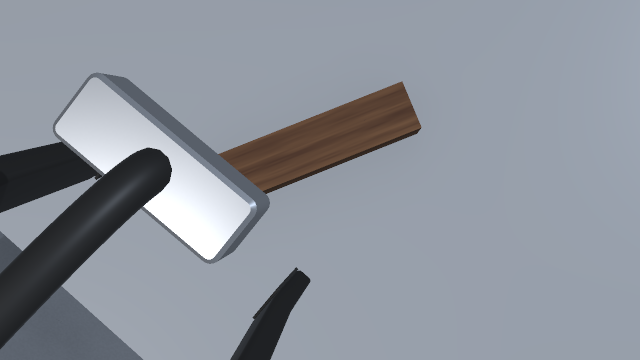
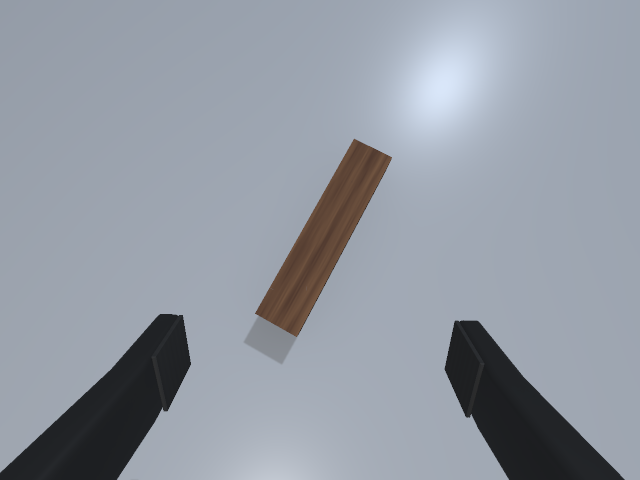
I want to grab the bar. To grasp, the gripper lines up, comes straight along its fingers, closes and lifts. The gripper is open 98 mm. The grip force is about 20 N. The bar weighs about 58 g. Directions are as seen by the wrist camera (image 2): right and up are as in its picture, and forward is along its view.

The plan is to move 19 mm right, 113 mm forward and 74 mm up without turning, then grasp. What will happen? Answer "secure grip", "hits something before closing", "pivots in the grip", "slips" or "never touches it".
secure grip

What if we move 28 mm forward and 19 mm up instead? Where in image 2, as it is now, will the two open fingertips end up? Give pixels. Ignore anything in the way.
(211, 279) and (425, 283)

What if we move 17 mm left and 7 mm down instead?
(140, 359) and (402, 364)

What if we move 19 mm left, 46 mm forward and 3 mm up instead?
(186, 306) and (378, 310)

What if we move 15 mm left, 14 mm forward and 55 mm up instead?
(164, 198) and (400, 203)

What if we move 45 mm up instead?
(187, 220) and (449, 225)

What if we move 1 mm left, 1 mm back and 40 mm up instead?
(183, 232) and (447, 237)

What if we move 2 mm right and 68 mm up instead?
(193, 158) and (455, 163)

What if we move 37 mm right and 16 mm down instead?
(286, 383) and (547, 388)
